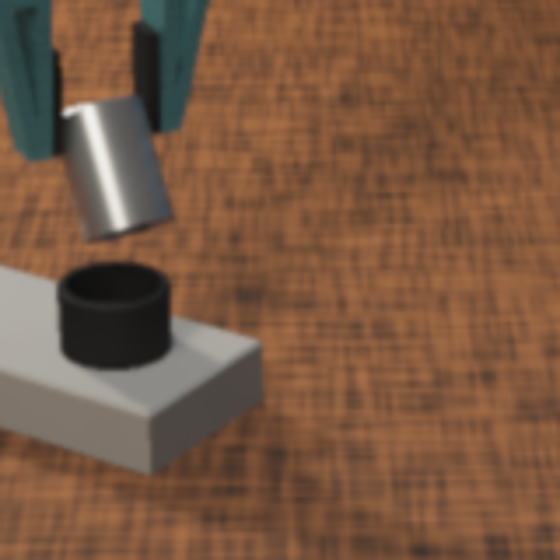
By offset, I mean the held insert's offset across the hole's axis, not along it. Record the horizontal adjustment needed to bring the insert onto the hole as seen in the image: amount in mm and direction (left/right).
3.2 mm left
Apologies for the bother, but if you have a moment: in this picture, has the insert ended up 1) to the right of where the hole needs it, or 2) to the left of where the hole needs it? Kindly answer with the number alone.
1
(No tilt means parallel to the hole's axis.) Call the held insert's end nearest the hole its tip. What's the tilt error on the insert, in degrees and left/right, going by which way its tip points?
13° right
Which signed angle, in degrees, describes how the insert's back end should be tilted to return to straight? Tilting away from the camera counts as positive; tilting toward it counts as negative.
-30°
